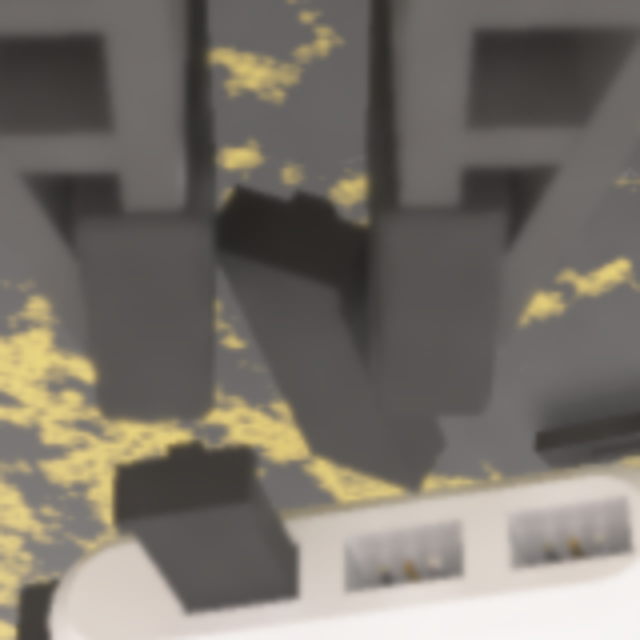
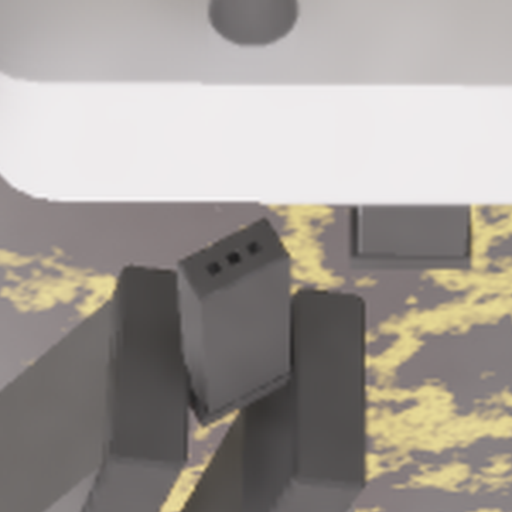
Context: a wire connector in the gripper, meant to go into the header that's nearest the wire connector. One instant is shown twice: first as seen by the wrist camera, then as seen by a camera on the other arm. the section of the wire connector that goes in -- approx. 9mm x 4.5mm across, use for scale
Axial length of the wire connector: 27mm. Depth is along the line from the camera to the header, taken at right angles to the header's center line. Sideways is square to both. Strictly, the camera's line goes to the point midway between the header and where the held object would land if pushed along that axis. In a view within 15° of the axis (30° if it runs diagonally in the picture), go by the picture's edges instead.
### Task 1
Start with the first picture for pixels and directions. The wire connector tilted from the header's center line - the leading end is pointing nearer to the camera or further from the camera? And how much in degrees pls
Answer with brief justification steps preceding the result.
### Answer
If it were straight, the wire connector would be seen about 32° from end-on
It's seen about 35° from end-on
Its rear end leans 35 - 32 = 3° further from the camera, so its leading end points nearer to the camera
So: nearer, 3 degrees
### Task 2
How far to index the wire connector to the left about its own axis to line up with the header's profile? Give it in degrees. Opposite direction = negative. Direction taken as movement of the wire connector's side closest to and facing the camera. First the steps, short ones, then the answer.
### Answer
Across its leading end, its midline runs from (364, 477) to (394, 427)
Matched to the header, that would run from (380, 478) to (378, 425)
So it's rolled about 31° to the left
So: -31
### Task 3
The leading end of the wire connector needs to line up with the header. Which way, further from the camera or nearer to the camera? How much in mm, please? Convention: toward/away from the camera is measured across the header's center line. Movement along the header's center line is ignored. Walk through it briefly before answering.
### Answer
The first picture: leading end at (379, 452), header at (403, 556)
The second picture: leading end at (233, 258), header at (256, 144)
Let g be the gap along the axis, d the offset away from the first picture's camera, and s the offset to the right in the first picture
s ≈ 1.8 mm
In the first picture it looks 7.4 mm out along the axis: 0.5 g + 0.87 d - 0.01 s = 7.4
In the second picture it looks 9.8 mm out along the axis: 0.53 g - 0.78 d - 0.33 s = 9.8
Solving: g = 17.4 mm, d = -1.5 mm
So: further, 1.5 mm
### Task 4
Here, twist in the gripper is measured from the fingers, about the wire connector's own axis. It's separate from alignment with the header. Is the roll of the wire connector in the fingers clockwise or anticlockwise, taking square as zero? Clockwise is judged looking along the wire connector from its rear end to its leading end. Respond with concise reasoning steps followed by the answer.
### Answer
Across its leading end, its midline runs from (364, 477) to (394, 427)
Square in the fingers, that would run from (380, 478) to (378, 425)
So it's rolled about 31° clockwise
So: clockwise
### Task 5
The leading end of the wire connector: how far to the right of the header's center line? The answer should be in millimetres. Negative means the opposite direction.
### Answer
1.8
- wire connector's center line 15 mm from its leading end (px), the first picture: (328, 335)
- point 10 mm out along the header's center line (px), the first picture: (372, 495)
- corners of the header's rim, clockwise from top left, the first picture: (343, 536), (461, 519), (464, 576), (344, 593)
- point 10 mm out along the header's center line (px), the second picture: (258, 207)
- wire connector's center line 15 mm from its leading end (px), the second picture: (236, 331)
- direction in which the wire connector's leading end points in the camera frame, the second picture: [0.01, -0.55, -0.83]
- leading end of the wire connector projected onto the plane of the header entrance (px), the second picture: (228, 152)
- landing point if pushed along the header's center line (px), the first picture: (432, 560)
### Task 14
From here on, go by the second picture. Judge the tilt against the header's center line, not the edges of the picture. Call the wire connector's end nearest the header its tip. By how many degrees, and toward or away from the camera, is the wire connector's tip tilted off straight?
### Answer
2 degrees, toward the camera.
